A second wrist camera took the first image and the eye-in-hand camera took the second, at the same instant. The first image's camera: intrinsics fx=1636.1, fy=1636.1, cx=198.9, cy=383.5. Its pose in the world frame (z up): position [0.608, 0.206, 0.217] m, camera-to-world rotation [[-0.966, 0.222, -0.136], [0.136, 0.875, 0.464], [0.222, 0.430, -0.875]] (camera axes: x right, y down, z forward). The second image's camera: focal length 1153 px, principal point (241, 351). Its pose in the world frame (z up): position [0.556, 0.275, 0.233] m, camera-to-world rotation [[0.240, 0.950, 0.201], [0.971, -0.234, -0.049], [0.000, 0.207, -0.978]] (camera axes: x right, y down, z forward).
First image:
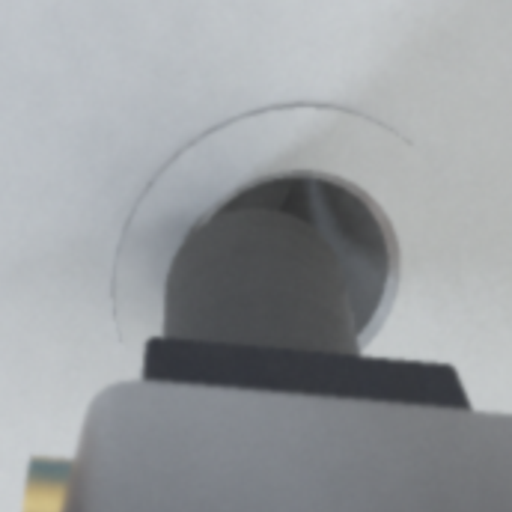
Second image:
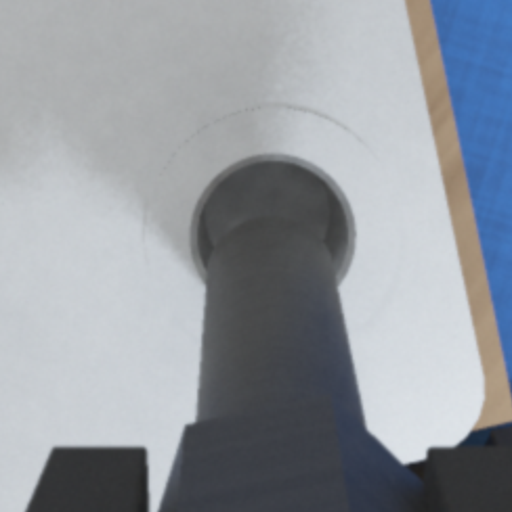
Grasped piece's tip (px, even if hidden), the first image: (254, 286)
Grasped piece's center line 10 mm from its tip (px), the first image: (257, 326)
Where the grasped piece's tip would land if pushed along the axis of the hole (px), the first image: (247, 276)
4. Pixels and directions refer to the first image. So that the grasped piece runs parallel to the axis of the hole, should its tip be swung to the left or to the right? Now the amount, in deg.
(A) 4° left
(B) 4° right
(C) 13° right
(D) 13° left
D
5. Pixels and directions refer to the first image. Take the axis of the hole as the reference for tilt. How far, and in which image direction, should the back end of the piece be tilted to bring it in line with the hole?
13° to the right
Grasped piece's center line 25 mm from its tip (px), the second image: (274, 346)
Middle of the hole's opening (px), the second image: (272, 237)
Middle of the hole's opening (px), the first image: (290, 281)
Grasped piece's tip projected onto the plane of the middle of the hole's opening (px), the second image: (269, 269)
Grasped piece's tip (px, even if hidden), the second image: (270, 272)
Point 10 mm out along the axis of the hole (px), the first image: (318, 320)
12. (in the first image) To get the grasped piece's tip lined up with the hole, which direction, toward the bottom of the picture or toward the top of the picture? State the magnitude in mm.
0.9 mm down
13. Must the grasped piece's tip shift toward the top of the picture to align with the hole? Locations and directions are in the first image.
No
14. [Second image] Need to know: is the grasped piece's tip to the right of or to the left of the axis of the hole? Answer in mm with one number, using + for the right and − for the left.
-0.4
